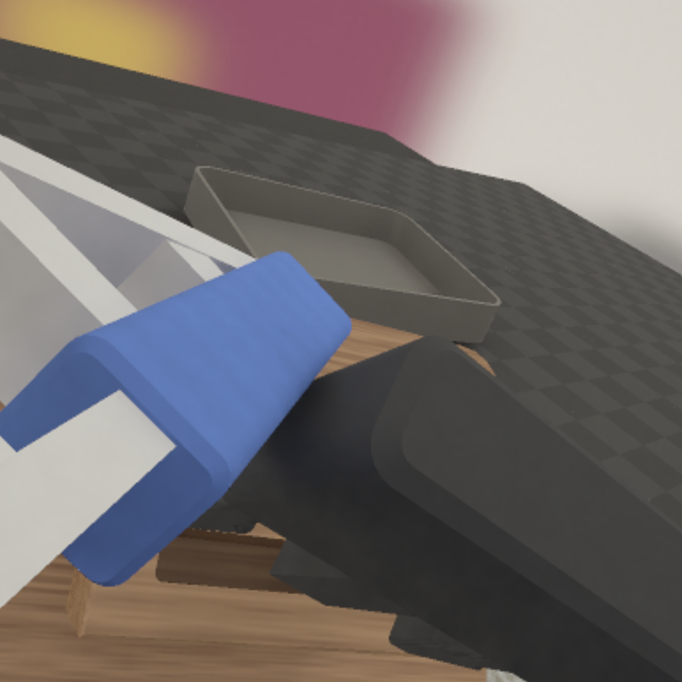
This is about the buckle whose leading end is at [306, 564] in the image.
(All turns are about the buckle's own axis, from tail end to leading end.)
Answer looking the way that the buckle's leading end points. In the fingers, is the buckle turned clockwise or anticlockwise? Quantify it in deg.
Anticlockwise, 15.7°
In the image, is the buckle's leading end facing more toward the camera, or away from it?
Away
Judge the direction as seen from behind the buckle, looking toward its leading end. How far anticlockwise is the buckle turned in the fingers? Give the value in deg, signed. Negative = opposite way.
+15.7
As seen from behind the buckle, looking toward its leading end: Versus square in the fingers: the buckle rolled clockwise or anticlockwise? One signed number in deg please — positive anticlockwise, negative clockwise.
+15.7
